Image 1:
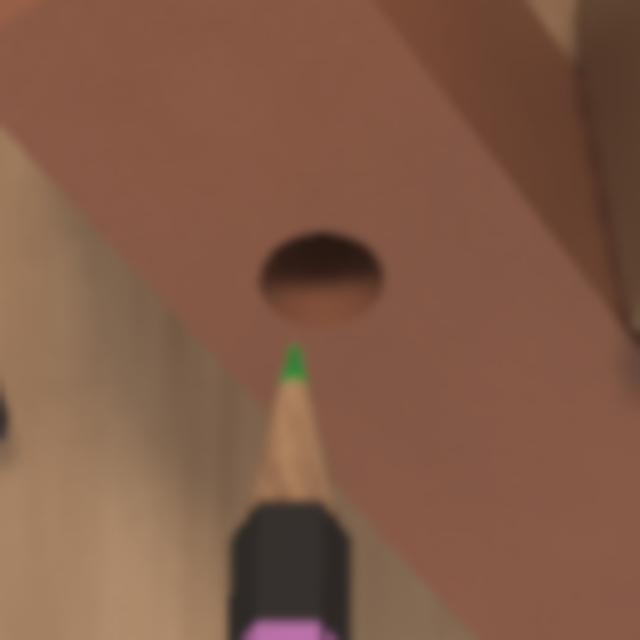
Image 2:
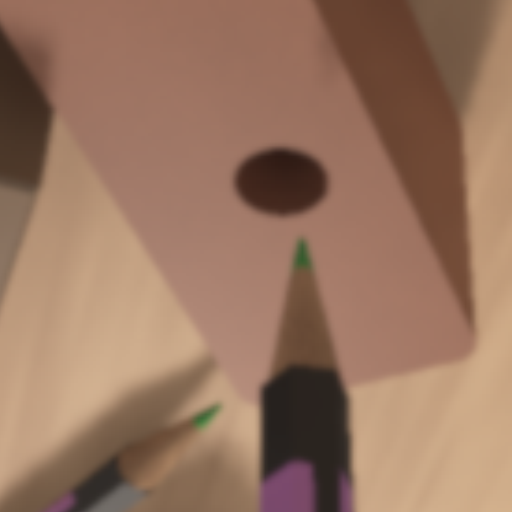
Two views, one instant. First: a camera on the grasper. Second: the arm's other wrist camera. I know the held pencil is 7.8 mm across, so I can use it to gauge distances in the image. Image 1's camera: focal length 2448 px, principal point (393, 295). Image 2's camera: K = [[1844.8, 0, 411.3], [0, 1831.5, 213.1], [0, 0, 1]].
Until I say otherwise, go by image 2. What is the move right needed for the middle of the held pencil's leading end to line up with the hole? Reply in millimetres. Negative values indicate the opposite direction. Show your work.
Leading end at (301, 240), hole at (281, 182)
Gap along the axis ≈ 7.3 mm
Pushed straight in, it lands at (303, 186)
Its miss has a component of 22.0 px right
Scale that way ≈ 10.58 px/mm
Offset = 22.0 / 10.58 = 2.1 mm
Final answer: -2.1
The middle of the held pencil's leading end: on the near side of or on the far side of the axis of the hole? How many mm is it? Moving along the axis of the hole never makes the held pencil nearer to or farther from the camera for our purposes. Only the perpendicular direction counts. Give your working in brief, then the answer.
Image 2: leading end at (301, 240), hole at (281, 182)
Image 1: leading end at (294, 348), hole at (321, 280)
Let g be the gap along the axis, d the offset away from image 2's camera, and s the offset to the right in image 2
s ≈ 2.1 mm
In image 2 it looks 5.3 mm out along the axis: 0.69 g + 0.73 d - 0.01 s = 5.3
In image 1 it looks 4.6 mm out along the axis: 0.65 g - 0.76 d + 0.11 s = 4.6
Solving: g = 7.2 mm, d = 0.4 mm
Final answer: far side, 0.4 mm
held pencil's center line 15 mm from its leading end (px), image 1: (291, 501)
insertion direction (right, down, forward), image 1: [-0.05, -0.65, 0.76]
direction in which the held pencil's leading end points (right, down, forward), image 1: [-0.02, -0.65, 0.76]
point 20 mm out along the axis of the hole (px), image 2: (275, 339)
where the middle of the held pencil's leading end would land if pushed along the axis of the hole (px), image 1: (292, 280)
